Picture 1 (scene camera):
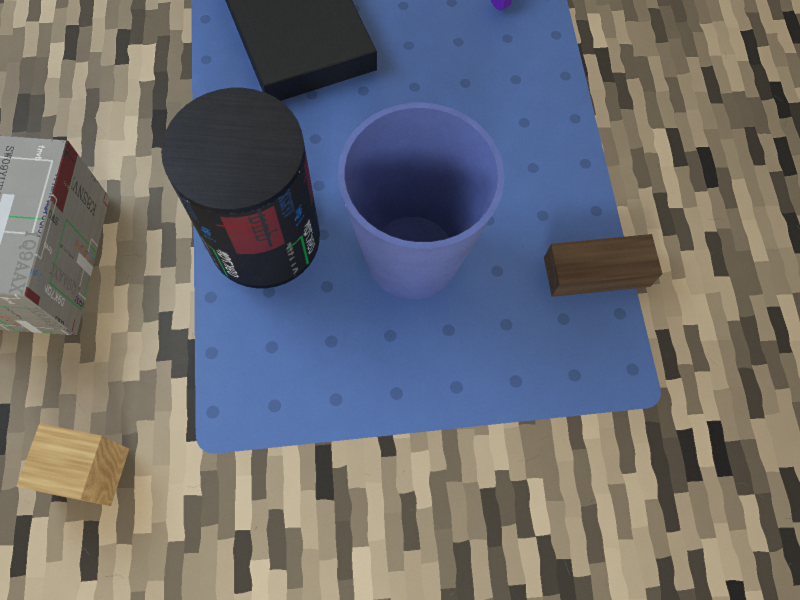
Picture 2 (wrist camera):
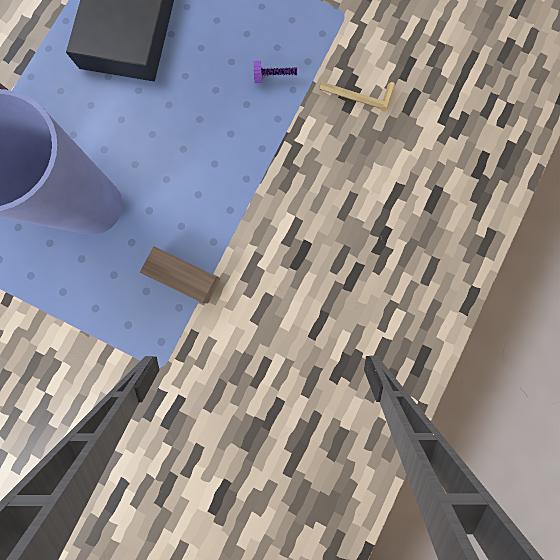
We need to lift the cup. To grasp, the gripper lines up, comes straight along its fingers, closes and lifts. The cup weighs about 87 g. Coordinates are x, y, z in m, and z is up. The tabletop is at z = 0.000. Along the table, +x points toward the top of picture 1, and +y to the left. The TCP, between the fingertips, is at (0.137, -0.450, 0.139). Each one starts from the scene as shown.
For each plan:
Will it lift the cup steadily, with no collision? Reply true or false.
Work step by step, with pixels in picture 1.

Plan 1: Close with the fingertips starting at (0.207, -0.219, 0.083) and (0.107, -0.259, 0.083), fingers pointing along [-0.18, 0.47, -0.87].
Open fingertips: (412, 112) and (486, 270)
Their height above the table: 0.083 m
Way in: clear.
The fingers overlap it by 0.031 m from their tips.
Width at the pads: 0.075 m
Once gripped, the pads press on it about 20° from head-on.
Weight: about 87 g
Center of mass: (416, 221)
The pads can hold that.
Answer: true

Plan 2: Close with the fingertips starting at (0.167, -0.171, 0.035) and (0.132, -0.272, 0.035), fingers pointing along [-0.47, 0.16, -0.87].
Open fingertips: (331, 210) and (495, 264)
Their height above the table: 0.035 m
Way in: clear.
The fingers overlap it by 0.086 m from their tips.
Width at the pads: 0.073 m
Once gripped, the pads press on it about 10° from head-on.
Weight: about 87 g
Center of mass: (416, 221)
The pads can hold that.
Answer: true

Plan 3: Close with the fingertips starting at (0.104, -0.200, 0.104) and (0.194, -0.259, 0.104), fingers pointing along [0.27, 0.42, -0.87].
Open fingertips: (378, 259) and (485, 111)
Their height above the table: 0.104 m
Way in: clear.
The fingers overlap it by 0.007 m from their tips.
Width at the pads: 0.085 m
Once gripped, the pads press on it about 10° from head-on.
Weight: about 87 g
Center of mass: (416, 221)
The pads can hold that.
Answer: true
